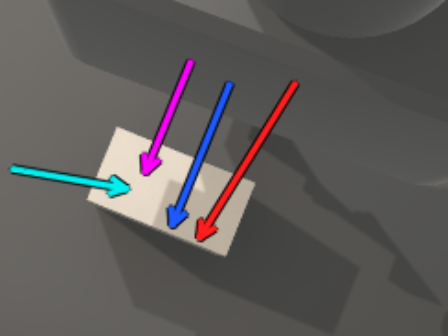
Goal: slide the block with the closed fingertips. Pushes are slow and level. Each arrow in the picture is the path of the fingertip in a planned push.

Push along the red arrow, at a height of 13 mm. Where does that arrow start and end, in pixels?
From (294, 83) to (199, 237)

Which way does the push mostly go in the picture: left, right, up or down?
down

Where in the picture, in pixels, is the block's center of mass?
(170, 194)

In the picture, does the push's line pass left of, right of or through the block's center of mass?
Right of it

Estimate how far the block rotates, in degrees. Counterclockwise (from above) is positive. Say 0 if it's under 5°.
-50
